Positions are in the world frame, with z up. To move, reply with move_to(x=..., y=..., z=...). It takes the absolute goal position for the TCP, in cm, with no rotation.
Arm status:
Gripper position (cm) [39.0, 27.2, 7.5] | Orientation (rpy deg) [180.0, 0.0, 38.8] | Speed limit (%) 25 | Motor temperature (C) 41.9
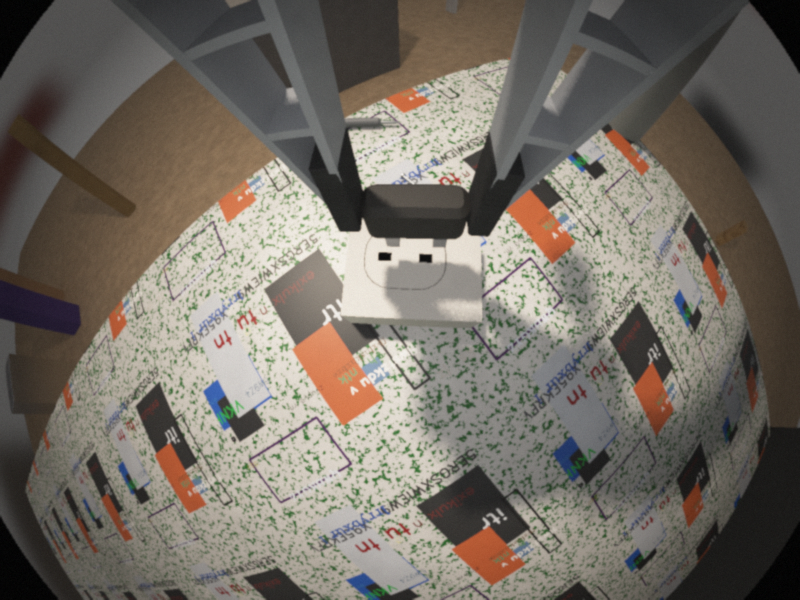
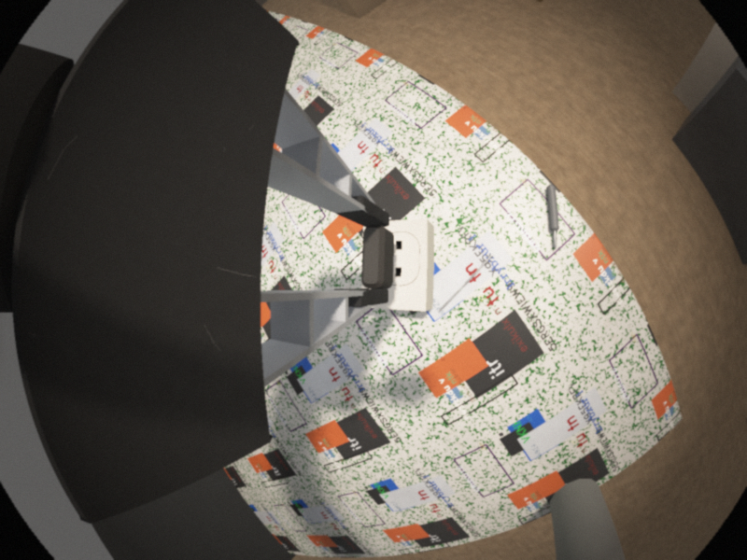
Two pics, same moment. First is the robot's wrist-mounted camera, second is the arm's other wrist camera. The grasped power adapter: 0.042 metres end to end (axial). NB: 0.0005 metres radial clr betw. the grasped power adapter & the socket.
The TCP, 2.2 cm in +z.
move_to(x=39.0, y=27.2, z=9.7)
